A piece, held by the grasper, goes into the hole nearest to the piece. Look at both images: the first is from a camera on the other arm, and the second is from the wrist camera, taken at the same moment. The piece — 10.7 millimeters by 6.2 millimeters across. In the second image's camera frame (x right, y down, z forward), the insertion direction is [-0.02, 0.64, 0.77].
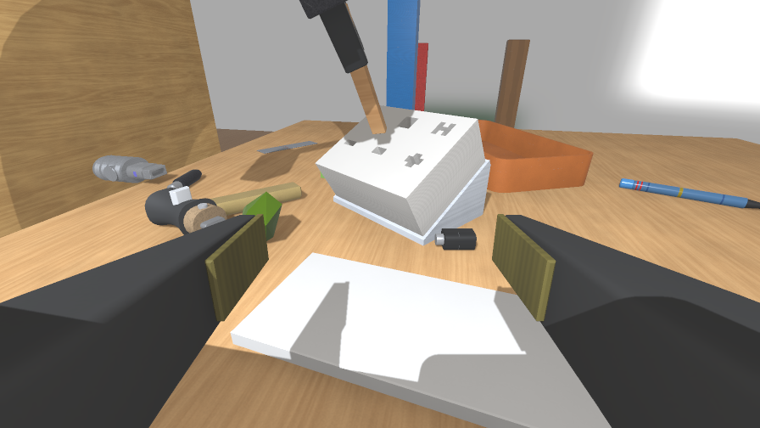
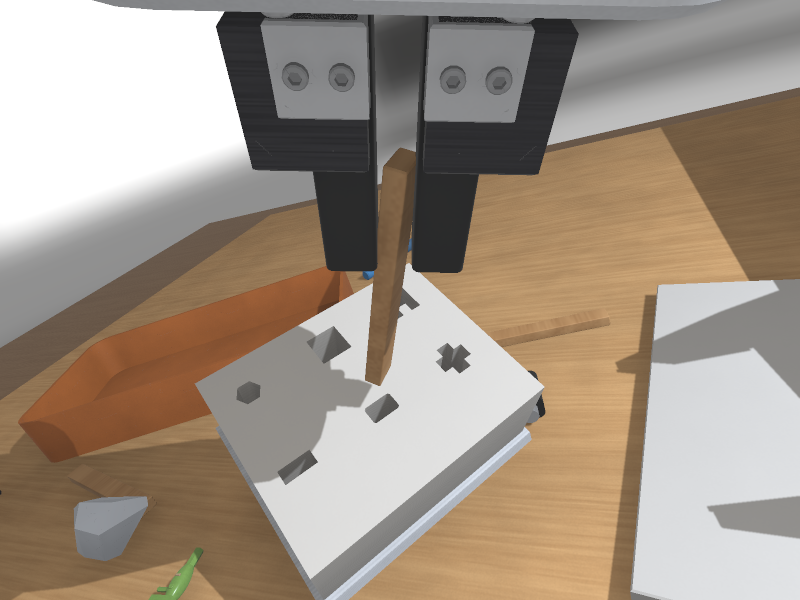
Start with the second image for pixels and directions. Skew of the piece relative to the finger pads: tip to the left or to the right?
left
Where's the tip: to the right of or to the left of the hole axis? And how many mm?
left, 1.1 mm
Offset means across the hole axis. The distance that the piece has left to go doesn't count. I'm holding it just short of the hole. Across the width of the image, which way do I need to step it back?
To the right.
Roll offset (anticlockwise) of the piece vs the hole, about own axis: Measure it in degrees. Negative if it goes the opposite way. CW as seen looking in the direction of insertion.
+30
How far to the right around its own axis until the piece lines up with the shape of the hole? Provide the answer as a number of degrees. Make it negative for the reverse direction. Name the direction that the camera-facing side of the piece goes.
-30
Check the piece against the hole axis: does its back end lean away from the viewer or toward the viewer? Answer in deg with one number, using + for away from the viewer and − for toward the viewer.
+4
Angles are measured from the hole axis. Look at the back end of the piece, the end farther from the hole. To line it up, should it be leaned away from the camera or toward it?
Toward it
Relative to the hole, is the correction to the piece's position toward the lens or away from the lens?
Toward the lens
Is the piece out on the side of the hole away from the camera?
Yes
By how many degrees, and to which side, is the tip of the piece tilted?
5° to the left
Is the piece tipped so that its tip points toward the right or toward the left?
Its tip points toward the left.
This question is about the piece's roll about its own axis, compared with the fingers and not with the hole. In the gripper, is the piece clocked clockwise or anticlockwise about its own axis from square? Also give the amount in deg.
clockwise, 21°
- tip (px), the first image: [379, 131]
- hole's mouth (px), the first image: [379, 150]
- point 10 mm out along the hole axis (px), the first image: [374, 140]
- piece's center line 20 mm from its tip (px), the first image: [372, 108]
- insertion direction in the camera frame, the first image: [0.36, 0.64, 0.68]
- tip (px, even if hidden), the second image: [378, 372]
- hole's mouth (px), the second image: [381, 407]
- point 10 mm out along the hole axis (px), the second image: [381, 395]
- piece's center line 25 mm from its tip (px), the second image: [383, 328]
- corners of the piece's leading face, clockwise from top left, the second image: [376, 360], [389, 365], [379, 385], [365, 380]
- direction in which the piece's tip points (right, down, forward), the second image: [-0.10, 0.69, 0.72]
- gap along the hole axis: 14.5 mm
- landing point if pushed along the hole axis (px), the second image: [378, 392]
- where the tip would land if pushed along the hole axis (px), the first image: [386, 146]
